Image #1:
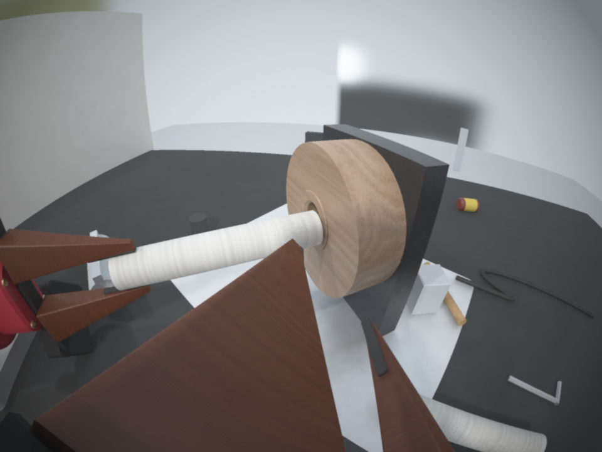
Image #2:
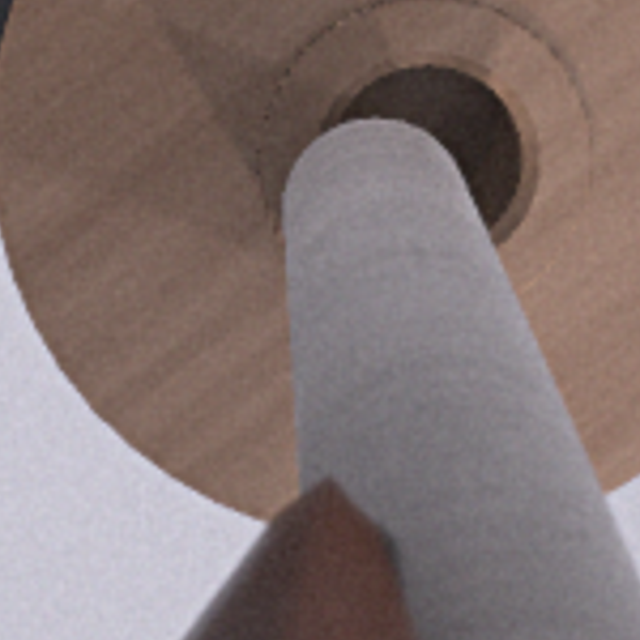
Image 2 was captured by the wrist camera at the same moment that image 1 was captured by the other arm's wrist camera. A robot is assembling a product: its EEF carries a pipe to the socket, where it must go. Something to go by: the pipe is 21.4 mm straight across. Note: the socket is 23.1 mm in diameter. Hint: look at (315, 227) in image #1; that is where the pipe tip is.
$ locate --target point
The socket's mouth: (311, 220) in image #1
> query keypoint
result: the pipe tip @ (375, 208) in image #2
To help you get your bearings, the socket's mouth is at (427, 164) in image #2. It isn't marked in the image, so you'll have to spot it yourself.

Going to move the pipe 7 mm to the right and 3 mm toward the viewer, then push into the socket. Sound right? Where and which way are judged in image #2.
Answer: Yes. It's already straight, so go ahead.
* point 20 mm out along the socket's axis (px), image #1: (282, 227)
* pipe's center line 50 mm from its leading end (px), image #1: (234, 245)
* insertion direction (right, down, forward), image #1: [0.92, -0.20, 0.34]
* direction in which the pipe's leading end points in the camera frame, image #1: [0.92, -0.20, 0.34]
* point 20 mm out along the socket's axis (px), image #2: (445, 210)
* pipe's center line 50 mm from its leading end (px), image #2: (412, 358)
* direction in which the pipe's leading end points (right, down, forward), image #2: [0.00, -0.29, 0.96]
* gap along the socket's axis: 2 mm
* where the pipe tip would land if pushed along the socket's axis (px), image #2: (374, 204)
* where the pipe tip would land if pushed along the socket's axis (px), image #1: (317, 227)
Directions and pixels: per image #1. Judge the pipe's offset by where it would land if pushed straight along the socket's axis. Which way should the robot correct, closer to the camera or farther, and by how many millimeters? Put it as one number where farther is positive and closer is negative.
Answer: +6 mm
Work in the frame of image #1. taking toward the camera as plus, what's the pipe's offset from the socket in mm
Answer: +6 mm
